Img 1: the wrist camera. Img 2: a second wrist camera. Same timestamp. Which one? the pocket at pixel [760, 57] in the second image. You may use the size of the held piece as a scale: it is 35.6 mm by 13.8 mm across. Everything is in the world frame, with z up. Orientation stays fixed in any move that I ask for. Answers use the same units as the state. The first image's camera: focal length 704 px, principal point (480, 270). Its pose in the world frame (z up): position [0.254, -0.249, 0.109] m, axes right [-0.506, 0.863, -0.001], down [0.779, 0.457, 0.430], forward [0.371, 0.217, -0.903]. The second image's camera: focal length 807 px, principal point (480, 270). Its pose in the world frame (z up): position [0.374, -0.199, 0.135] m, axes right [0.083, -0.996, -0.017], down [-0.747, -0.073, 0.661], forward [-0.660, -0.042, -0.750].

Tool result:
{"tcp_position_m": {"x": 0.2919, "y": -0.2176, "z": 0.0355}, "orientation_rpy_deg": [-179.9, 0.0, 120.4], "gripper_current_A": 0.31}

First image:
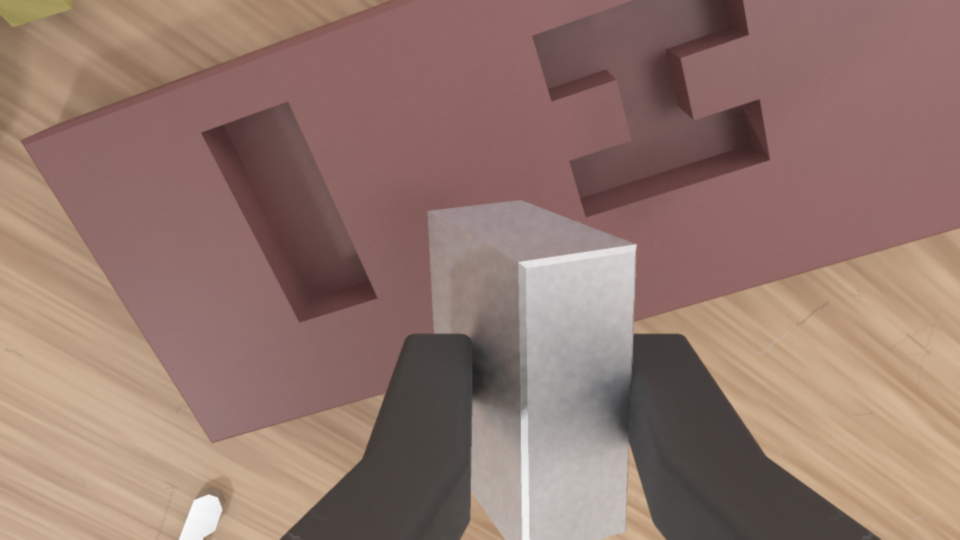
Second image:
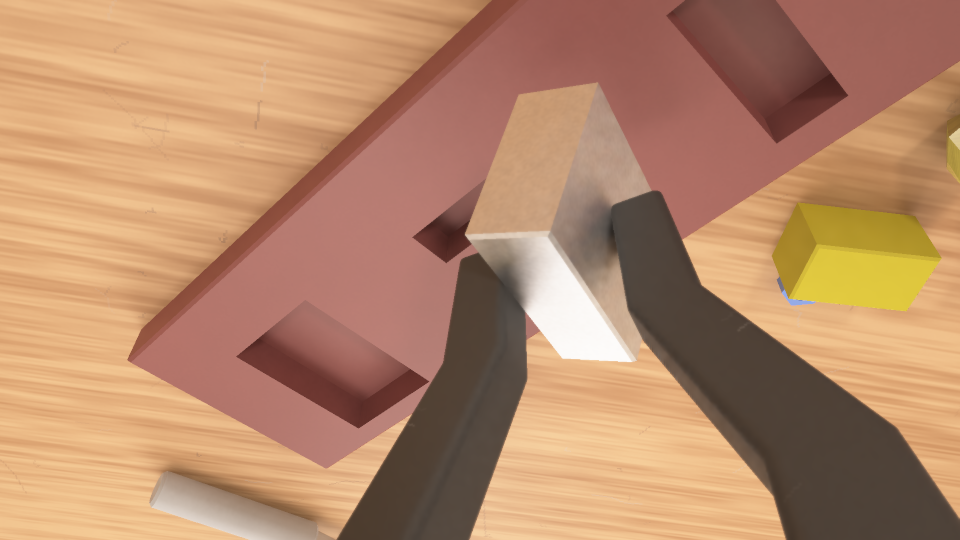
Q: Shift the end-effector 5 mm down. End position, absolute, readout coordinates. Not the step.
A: {"x": 0.2919, "y": -0.2176, "z": 0.0305}

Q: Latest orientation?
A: [-179.9, 0.0, 120.4]
